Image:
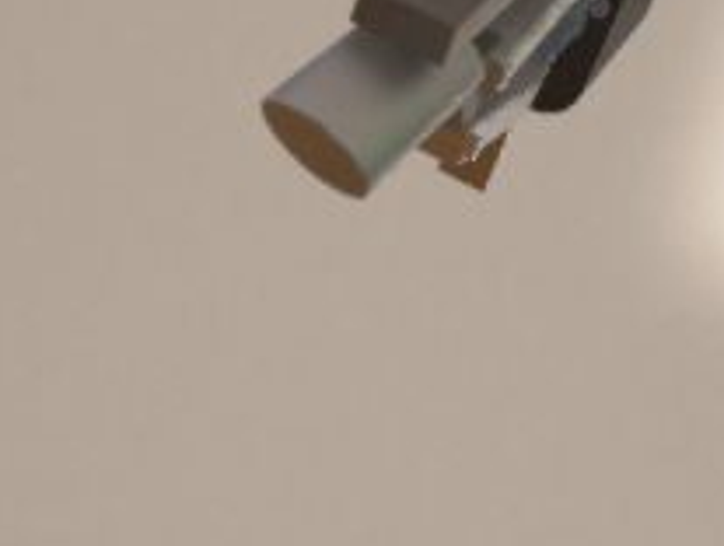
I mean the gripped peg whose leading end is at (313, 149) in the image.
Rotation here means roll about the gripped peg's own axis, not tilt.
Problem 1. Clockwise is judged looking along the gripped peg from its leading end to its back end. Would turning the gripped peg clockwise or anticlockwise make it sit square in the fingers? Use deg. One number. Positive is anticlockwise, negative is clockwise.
18
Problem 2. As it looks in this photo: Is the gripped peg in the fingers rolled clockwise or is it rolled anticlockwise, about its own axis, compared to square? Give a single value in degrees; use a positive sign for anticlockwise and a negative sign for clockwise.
-18
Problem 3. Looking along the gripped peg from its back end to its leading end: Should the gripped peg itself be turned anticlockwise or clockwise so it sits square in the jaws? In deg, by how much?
18 degrees clockwise
